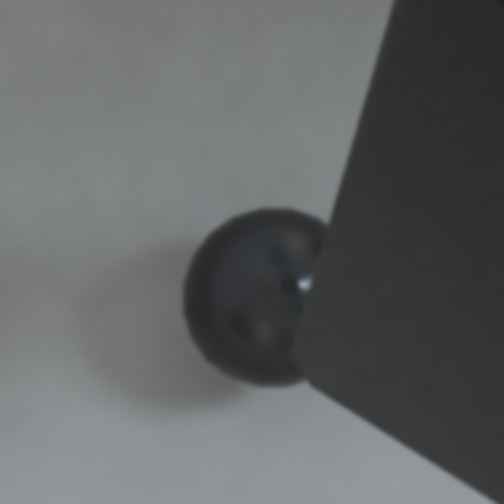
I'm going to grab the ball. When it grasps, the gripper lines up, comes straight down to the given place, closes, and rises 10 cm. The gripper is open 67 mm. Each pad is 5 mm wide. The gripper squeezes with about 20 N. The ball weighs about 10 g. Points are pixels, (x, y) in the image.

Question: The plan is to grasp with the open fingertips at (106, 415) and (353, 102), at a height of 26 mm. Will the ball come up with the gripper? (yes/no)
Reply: no
